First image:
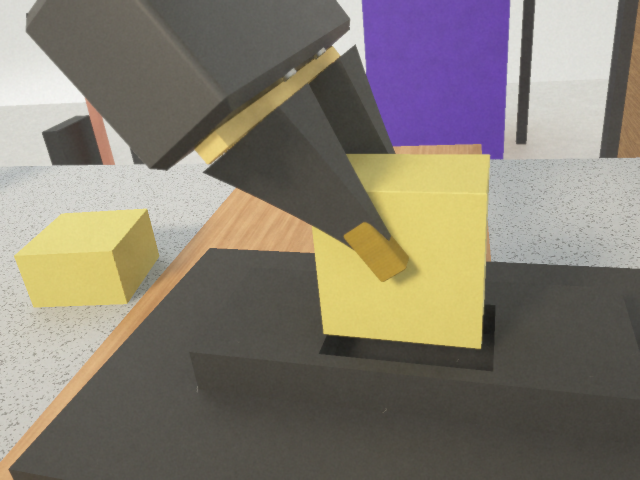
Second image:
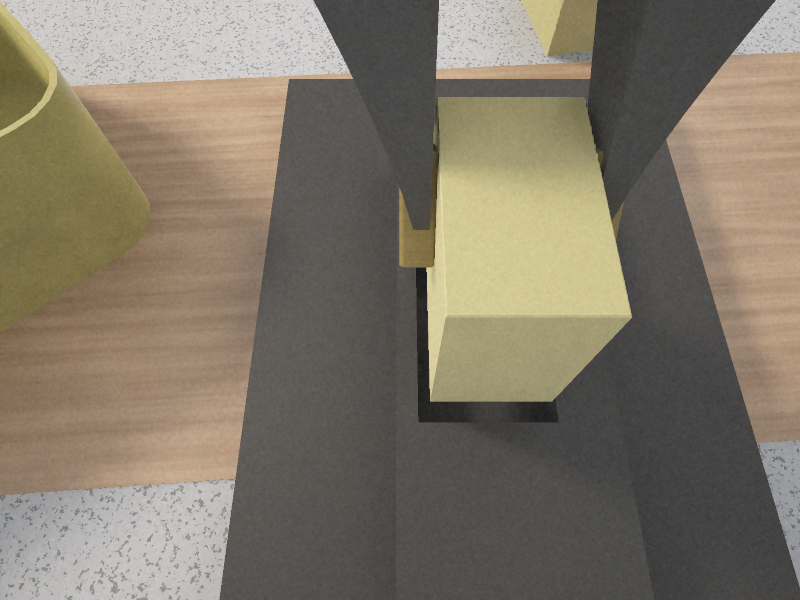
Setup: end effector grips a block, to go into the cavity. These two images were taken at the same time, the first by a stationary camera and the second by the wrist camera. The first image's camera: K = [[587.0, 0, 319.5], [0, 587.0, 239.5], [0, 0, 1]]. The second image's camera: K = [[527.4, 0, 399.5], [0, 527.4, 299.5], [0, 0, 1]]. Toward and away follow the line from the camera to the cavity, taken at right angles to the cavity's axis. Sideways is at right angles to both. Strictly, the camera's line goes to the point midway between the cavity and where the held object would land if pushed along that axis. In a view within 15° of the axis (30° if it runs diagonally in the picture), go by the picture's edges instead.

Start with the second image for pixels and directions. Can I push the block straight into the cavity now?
Yes. It's lined up and straight, so guide it straight in.
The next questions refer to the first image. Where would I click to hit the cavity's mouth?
(410, 328)
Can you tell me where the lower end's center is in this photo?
(406, 314)
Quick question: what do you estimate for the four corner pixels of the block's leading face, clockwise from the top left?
(345, 285), (484, 294), (480, 349), (323, 334)
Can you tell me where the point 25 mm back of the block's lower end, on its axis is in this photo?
(404, 258)
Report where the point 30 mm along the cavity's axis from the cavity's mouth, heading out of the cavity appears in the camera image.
(407, 262)
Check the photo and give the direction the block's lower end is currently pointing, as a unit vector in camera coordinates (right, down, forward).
[0.09, 0.89, 0.46]
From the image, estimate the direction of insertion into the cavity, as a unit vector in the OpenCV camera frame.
[0.10, 0.89, 0.45]
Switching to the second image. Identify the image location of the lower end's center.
(483, 311)
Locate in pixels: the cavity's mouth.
(481, 324)
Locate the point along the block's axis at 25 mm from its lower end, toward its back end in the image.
(497, 272)
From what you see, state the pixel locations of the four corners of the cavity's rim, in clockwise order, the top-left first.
(415, 241), (534, 241), (558, 422), (418, 422)
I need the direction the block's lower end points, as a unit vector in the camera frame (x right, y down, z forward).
[0.00, 0.44, 0.90]
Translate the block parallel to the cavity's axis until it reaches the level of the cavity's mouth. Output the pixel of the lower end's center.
(481, 320)
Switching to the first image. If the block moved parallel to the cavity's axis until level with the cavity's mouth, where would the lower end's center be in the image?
(407, 328)
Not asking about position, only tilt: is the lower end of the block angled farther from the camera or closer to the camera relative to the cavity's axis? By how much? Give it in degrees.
0°
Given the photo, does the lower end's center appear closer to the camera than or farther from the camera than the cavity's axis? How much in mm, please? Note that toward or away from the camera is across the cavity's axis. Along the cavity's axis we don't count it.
0.3 mm farther
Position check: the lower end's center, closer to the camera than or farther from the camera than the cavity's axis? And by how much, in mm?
0.3 mm farther
